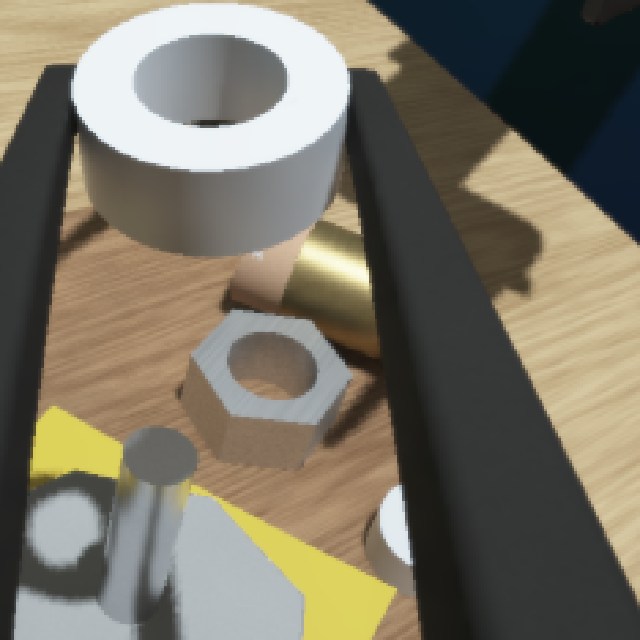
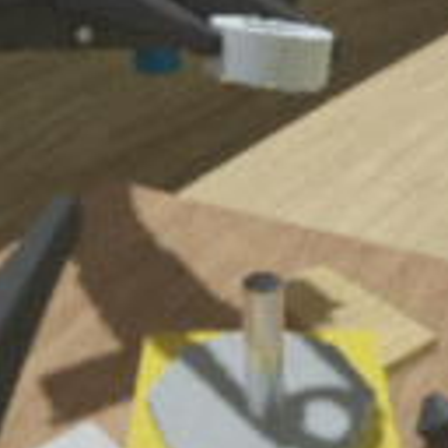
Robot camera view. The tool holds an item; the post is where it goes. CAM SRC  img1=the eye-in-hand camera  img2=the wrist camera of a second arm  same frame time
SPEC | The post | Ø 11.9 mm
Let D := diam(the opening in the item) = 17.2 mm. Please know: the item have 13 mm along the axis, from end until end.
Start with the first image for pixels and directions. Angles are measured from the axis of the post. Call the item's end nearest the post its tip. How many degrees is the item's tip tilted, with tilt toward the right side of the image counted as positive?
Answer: 10°
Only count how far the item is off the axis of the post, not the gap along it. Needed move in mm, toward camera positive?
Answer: -1.9 mm
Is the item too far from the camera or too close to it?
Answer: Too close to the camera, by 1.9 mm.
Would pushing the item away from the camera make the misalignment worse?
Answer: No
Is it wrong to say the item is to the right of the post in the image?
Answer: Yes
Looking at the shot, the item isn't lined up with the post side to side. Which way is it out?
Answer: Left
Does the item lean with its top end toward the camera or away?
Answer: toward
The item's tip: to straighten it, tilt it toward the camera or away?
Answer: Toward, by 6°.
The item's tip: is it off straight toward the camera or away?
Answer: Away, by 6°.
